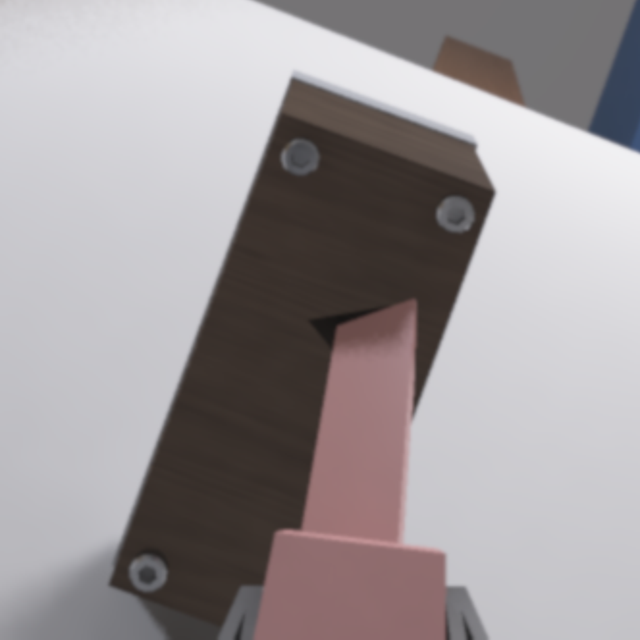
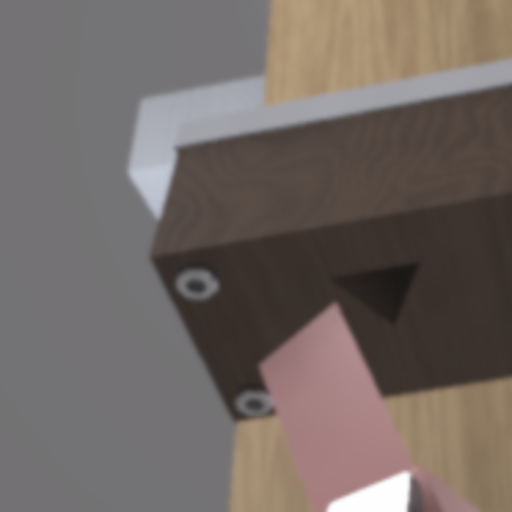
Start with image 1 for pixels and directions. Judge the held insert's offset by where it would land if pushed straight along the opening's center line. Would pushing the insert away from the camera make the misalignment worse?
No

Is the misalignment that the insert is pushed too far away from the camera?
No

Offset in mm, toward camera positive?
7 mm

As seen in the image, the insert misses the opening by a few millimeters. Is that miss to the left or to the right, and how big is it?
To the right, 6 mm

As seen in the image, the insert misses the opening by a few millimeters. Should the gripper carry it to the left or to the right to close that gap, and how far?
To the left, 6 mm

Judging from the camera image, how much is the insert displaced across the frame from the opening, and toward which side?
6 mm toward the right

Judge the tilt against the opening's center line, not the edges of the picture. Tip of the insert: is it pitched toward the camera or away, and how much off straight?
Toward, 19.9°

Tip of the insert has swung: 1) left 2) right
2

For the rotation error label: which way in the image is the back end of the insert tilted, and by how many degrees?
Left, 8.0°

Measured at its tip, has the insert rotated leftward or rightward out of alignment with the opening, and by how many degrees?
Rightward, 8.0°

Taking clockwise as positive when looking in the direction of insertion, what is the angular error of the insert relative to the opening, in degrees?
-20.2°
